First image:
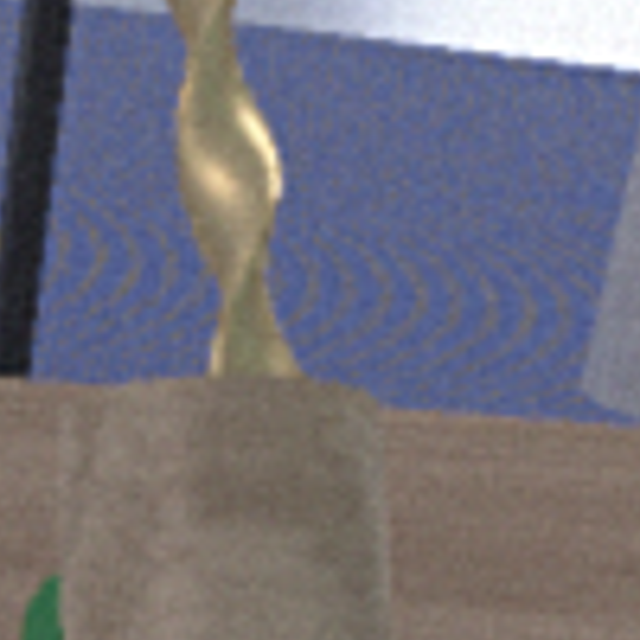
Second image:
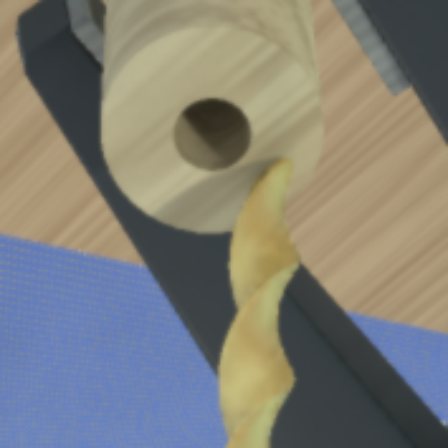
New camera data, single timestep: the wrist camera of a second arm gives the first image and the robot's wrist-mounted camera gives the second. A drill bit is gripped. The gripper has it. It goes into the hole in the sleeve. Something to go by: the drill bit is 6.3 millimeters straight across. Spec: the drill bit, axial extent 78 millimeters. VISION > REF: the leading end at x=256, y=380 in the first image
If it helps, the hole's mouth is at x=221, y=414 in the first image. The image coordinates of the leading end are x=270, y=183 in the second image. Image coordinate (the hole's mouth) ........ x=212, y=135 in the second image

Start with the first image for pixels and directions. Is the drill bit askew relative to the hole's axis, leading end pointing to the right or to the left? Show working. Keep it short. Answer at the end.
Leading end at x=256, y=380
20 mm back along its center line: x=214, y=66
If it were straight, that would be at x=246, y=64
The difference has a component of 31.6 px to the left
At about 16.32 px/mm, that's 31.6 / 16.32 = 1.9 mm
Its rear end leans asin(1.9 / 20) = 5° that way, so its leading end points to the right
=> right

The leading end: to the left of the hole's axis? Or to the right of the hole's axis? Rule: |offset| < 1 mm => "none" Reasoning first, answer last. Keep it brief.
Leading end at x=256, y=380, hole at x=221, y=414
Gap along the axis ≈ 0.4 mm
Pushed straight in, it lands at x=256, y=387
Its miss has a component of 35.9 px to the right
Scale that way ≈ 16.49 px/mm
Offset = 35.9 / 16.49 = 2.2 mm
=> right

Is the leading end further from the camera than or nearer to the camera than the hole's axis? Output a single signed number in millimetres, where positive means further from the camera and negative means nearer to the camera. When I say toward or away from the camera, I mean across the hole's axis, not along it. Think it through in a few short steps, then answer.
The first image: leading end at x=256, y=380, hole at x=221, y=414
The second image: leading end at x=270, y=183, hole at x=212, y=135
Let g be the gap along the axis, d the offset away from the first image's camera, and s the offset to the right in the first image
s ≈ 2.2 mm
In the first image it looks 2.0 mm out along the axis: 0.97 g - 0.23 d = 2.0
In the second image it looks 4.3 mm out along the axis: 0.51 g - 0.75 d - 0.43 s = 4.3
Solving: g = 0.5 mm, d = -6.7 mm
=> -6.7

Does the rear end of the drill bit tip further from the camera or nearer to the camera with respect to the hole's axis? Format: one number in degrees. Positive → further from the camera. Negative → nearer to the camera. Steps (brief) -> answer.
Leading end at x=256, y=380
20 mm back along its center line: x=214, y=66
If it were straight, that would be at x=246, y=64
The difference has a component of 0.1 px further from the camera
At about 6.71 px/mm, that's 0.1 / 6.71 = 0.0 mm
Its rear end leans asin(0.0 / 20) = 0° that way
=> 0
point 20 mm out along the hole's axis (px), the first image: x=212, y=113
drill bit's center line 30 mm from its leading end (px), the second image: x=254, y=406
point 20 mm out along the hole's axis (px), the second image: x=216, y=267
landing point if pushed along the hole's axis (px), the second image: x=270, y=180
